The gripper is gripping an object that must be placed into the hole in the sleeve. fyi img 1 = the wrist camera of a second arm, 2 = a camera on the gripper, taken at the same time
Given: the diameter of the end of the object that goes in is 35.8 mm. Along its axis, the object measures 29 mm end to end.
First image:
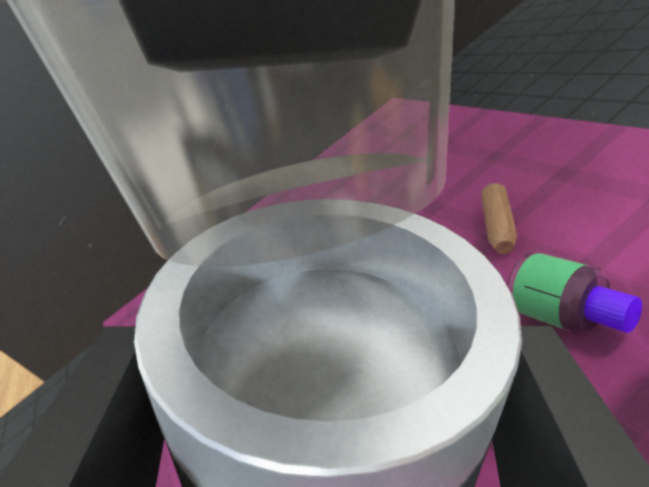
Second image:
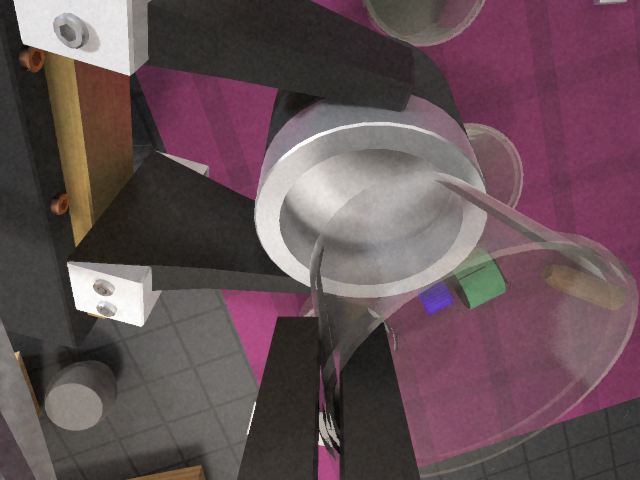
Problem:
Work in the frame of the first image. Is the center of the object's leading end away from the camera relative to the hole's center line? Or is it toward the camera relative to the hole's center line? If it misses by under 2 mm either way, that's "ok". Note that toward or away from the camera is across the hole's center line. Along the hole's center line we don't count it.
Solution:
Away
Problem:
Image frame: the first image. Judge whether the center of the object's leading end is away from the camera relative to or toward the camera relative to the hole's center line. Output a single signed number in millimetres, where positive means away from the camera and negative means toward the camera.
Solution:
5
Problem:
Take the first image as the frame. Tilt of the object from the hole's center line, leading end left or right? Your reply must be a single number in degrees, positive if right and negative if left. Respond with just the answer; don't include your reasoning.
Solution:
11
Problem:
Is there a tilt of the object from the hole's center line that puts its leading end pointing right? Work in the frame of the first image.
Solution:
Yes
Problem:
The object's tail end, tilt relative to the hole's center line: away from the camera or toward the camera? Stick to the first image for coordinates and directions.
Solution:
Away
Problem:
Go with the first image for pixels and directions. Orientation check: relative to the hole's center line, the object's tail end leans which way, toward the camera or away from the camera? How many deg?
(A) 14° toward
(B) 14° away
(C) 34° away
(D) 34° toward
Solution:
B
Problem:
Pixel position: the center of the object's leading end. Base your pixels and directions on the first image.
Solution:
[298, 200]
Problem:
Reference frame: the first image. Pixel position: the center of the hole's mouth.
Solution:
[328, 292]
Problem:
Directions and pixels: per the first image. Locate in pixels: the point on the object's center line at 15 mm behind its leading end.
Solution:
[268, 75]
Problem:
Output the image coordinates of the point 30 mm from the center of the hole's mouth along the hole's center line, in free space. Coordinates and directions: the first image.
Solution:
[328, 53]
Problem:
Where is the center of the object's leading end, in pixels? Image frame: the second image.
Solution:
[401, 257]
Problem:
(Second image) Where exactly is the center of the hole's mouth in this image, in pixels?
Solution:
[370, 226]
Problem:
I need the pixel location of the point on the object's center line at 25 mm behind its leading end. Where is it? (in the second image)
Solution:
[468, 359]
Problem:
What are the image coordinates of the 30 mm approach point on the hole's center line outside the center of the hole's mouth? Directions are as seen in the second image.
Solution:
[380, 350]
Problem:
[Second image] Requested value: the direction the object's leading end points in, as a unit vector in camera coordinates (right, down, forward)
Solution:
[-0.26, -0.56, 0.78]
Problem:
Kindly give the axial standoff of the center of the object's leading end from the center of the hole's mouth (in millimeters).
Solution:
11 mm
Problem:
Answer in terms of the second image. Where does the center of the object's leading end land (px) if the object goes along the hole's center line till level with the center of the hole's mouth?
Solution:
[396, 217]
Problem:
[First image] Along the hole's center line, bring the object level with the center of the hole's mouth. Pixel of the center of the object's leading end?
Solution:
[301, 270]
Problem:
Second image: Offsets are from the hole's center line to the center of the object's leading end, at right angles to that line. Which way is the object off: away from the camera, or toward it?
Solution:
toward
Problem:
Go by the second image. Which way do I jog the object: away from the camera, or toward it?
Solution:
away
